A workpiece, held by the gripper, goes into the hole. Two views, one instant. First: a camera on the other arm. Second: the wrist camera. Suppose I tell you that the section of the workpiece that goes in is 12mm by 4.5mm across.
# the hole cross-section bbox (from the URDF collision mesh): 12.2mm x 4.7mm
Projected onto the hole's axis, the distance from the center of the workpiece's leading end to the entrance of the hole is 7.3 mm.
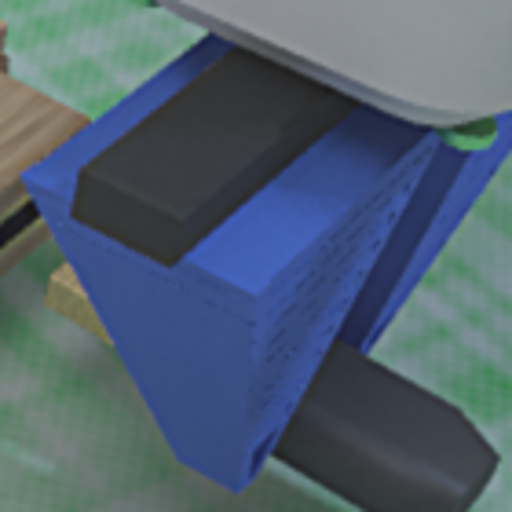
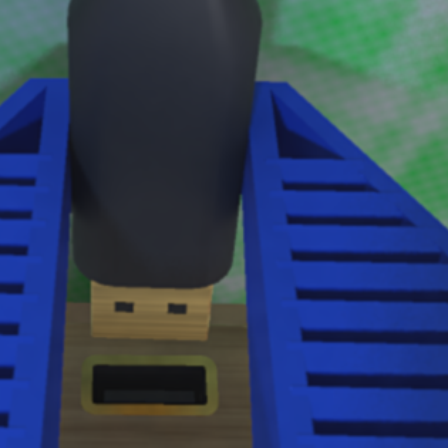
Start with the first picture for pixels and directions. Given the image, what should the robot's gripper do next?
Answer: Move the workpiece 2 mm toward the top of the picture and 2 mm to the near side. Then guide it straight in.
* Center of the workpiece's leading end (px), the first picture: x=76, y=265
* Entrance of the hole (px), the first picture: x=26, y=215
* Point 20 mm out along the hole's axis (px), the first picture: x=178, y=298
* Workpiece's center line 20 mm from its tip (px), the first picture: x=229, y=354
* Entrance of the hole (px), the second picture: x=149, y=384
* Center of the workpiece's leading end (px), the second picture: x=149, y=321
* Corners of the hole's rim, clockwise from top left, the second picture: x=92, y=364, x=205, y=365, x=207, y=405, x=91, y=404
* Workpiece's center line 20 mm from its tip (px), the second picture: x=155, y=198
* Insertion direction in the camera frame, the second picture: [0.01, 0.73, 0.69]
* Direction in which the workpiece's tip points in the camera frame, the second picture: [0.00, 0.74, 0.67]
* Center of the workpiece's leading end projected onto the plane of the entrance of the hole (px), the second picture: x=147, y=358
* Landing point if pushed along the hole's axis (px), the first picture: x=22, y=235
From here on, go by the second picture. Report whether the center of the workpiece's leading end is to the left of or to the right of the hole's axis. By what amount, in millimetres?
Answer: 0 mm
